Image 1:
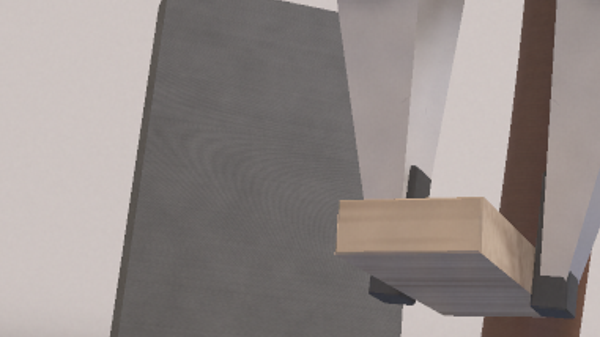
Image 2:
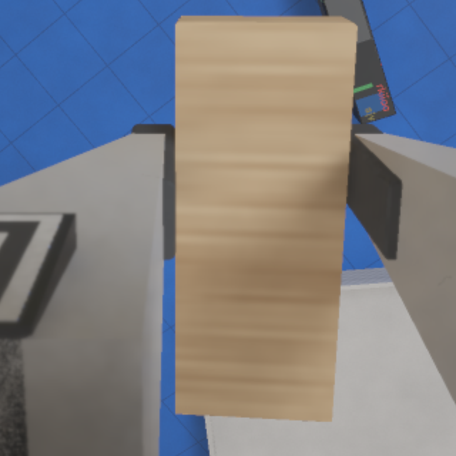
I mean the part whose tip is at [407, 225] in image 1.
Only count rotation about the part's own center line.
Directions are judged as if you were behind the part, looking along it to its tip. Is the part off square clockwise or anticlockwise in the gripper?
clockwise
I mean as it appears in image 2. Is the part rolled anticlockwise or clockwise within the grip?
clockwise
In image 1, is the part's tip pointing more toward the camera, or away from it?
toward
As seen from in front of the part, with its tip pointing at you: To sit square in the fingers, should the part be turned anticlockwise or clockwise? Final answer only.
clockwise
